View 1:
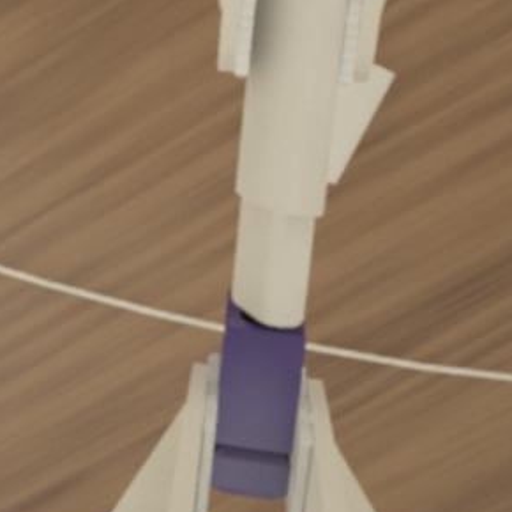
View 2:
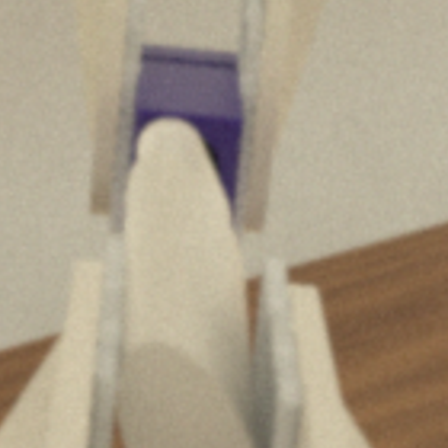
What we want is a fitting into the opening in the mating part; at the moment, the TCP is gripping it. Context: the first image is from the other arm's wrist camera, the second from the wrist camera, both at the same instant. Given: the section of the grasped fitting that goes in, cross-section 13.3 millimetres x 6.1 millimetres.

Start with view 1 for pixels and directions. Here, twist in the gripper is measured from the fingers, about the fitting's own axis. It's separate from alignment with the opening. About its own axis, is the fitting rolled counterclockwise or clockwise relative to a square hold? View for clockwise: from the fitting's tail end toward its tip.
counterclockwise
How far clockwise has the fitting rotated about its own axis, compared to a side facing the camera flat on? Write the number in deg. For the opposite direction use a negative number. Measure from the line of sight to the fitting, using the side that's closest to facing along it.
-30
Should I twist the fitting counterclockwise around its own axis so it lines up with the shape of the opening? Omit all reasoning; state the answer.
no
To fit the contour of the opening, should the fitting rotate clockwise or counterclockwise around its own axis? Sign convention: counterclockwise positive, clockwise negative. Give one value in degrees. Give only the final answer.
-27
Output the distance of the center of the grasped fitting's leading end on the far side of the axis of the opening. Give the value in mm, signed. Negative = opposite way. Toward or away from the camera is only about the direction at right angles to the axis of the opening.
-2.4
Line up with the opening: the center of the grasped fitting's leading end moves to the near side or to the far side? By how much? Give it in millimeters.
2.4 mm to the far side
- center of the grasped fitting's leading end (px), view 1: (266, 310)
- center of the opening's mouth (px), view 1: (265, 311)
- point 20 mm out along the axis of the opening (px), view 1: (281, 169)
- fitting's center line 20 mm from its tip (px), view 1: (281, 166)
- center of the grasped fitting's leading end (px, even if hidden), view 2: (183, 179)
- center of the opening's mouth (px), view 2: (181, 199)
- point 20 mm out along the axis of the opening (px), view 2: (181, 281)
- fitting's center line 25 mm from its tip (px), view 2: (186, 282)
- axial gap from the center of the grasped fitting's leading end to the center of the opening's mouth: 0.9 mm
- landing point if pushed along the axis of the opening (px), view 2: (183, 176)
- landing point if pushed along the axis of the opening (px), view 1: (265, 316)
